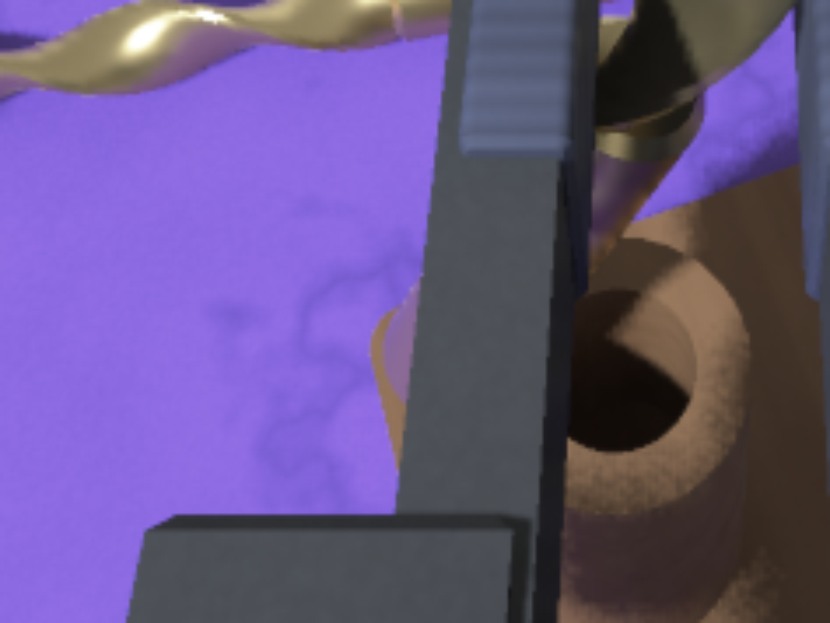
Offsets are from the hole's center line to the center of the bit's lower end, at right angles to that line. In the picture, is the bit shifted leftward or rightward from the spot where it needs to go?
It's shifted leftward.
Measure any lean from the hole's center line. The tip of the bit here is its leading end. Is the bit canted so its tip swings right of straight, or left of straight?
Left
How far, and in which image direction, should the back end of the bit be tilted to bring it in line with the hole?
21.5° to the left
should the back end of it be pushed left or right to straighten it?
left
